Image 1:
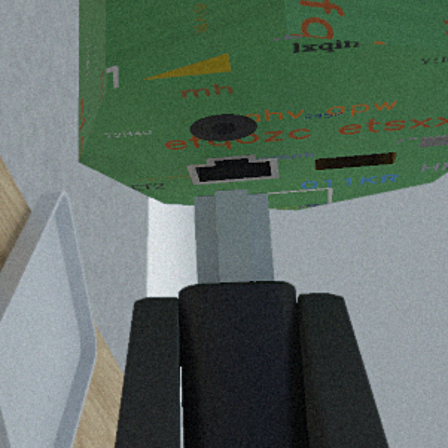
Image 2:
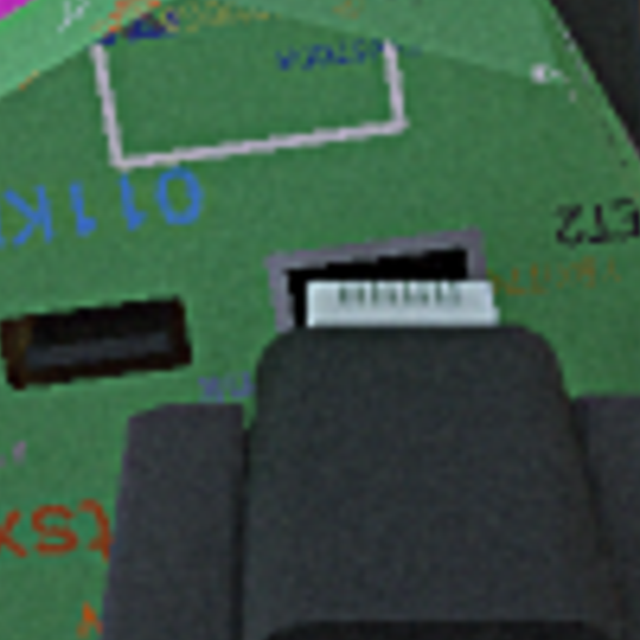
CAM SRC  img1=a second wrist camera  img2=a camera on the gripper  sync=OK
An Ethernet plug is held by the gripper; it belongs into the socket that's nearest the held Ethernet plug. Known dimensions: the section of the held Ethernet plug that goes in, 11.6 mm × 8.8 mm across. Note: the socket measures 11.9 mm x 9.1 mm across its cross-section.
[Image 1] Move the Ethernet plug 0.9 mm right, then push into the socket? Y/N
No. Turn the Ethernet plug 7 degrees counterclockwise, as seen from its tail end. Then make that move, and slide it straight in.
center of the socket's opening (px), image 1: [233, 171]
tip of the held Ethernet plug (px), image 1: [229, 200]
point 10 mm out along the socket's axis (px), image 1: [237, 230]
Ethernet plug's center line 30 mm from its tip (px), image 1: [241, 390]
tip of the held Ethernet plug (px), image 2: [398, 328]
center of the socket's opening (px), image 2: [382, 306]
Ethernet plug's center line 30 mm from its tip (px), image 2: [418, 552]
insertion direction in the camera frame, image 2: [0.02, -0.28, 0.96]
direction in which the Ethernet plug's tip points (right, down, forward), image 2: [0.02, -0.28, 0.96]
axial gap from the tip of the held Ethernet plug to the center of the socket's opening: 4.8 mm
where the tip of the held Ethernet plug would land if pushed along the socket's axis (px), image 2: [395, 300]
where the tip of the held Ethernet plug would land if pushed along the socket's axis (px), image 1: [228, 172]
